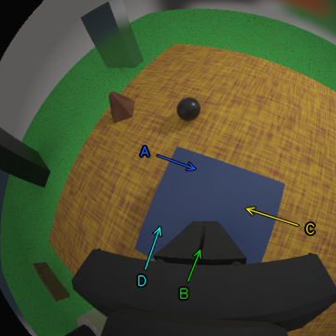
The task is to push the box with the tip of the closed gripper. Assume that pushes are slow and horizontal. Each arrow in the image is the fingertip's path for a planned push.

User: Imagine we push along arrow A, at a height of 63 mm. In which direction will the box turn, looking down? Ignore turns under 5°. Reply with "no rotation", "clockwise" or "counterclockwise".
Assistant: clockwise
